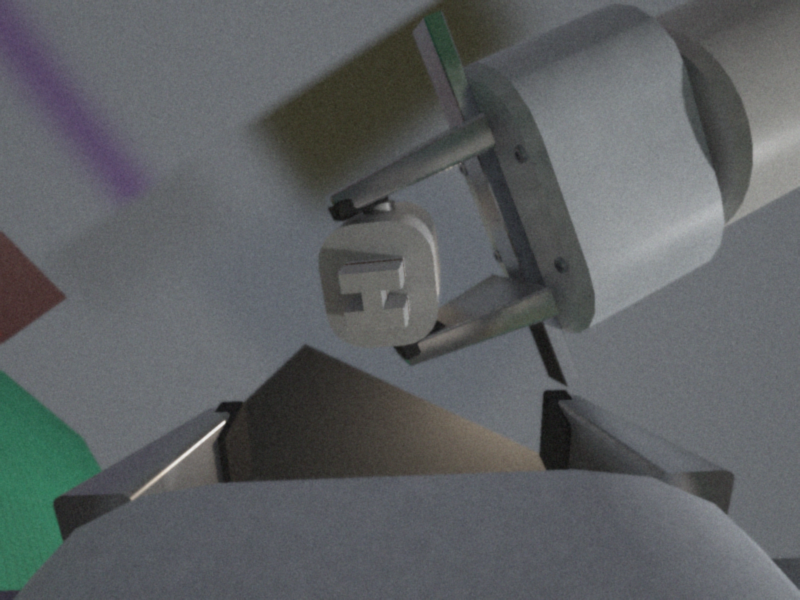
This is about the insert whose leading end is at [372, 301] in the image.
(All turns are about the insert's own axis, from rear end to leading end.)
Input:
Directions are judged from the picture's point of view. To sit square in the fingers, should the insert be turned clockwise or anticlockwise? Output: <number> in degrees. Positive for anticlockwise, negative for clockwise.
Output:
17
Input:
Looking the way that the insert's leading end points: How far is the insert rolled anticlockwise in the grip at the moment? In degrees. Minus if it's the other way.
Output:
17
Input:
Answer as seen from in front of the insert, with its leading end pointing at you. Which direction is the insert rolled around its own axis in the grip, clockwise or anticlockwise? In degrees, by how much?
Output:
clockwise, 17°
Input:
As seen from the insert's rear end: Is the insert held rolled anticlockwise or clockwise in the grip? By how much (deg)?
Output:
anticlockwise, 17°
